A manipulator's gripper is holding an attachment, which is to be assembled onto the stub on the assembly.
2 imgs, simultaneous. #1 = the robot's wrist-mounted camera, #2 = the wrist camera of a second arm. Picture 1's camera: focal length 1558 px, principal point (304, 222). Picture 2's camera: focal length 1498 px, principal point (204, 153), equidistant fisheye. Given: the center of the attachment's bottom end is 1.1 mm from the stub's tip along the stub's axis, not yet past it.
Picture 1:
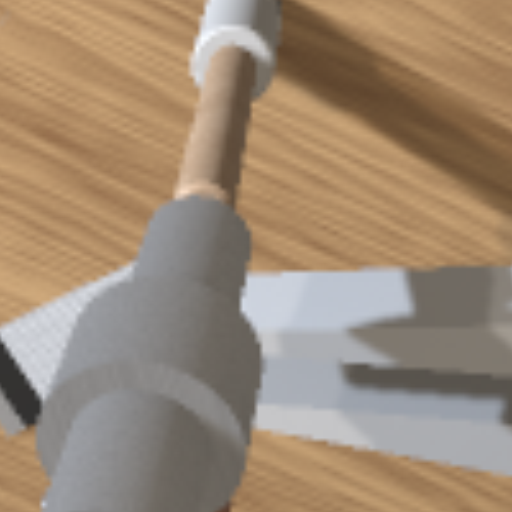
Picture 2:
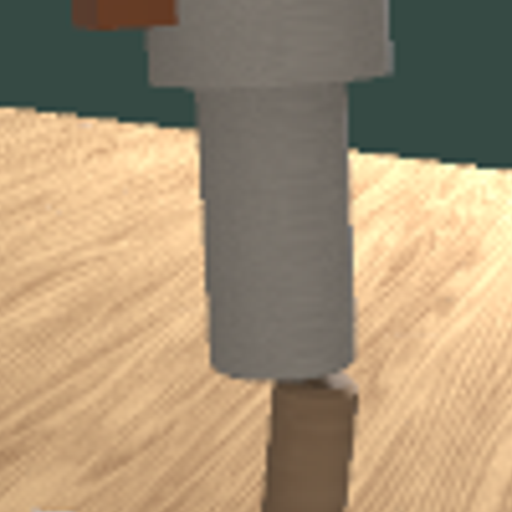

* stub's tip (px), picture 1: (202, 214)
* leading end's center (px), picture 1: (199, 241)
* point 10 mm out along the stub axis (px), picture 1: (195, 247)
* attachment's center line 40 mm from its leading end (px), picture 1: (141, 447)
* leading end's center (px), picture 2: (283, 362)
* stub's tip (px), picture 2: (317, 377)
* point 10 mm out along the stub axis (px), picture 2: (327, 266)
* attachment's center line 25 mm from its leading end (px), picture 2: (270, 73)
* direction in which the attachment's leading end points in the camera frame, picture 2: [0.05, 0.99, 0.13]
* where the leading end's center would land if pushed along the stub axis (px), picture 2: (282, 374)
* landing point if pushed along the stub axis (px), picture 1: (200, 237)
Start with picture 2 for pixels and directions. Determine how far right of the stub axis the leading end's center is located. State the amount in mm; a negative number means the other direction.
-3.1
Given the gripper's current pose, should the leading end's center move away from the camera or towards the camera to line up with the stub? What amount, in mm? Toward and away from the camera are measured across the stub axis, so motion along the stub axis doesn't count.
away, 0.3 mm
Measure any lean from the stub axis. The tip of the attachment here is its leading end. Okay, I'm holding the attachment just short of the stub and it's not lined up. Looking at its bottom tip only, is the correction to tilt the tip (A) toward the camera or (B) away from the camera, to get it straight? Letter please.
B
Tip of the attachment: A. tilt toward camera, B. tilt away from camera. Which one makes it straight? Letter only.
B
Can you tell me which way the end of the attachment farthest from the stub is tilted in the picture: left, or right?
Left
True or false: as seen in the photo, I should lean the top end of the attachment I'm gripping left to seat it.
False
